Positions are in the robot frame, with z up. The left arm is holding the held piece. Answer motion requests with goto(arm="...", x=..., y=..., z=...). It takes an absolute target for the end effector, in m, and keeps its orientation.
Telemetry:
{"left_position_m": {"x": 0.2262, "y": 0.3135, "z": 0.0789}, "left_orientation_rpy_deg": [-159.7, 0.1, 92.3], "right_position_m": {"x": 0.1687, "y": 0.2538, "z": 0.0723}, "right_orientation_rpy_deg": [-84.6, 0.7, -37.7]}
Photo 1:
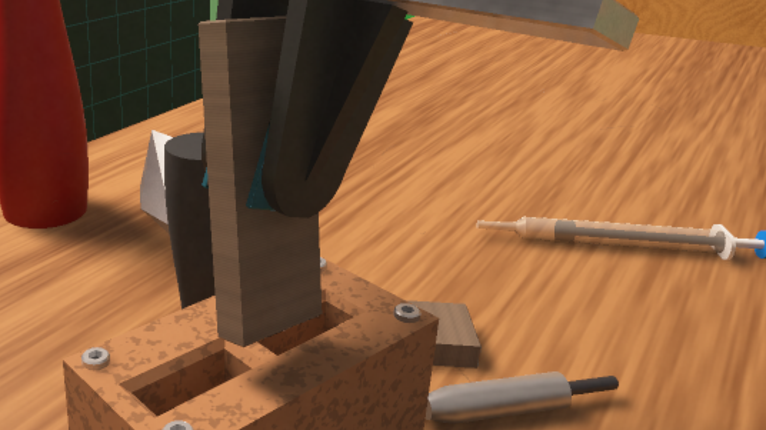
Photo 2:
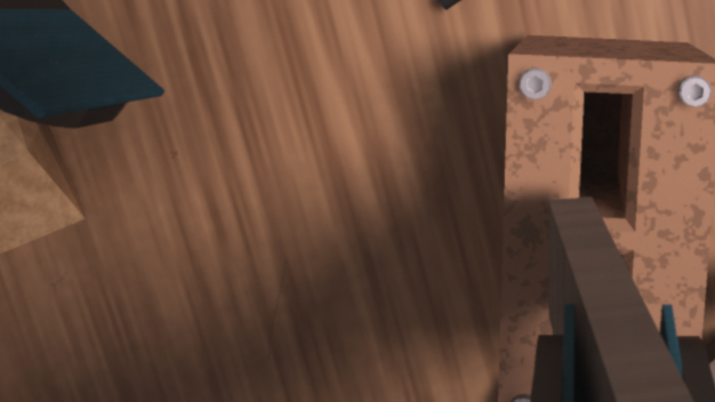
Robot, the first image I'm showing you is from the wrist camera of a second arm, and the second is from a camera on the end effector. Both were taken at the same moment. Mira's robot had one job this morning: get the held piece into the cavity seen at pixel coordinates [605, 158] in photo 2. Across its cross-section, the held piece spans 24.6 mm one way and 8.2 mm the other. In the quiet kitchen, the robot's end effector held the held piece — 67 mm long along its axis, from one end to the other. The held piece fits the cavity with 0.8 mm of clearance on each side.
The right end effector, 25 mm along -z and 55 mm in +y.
goto(arm="right", x=0.1687, y=0.3088, z=0.0473)
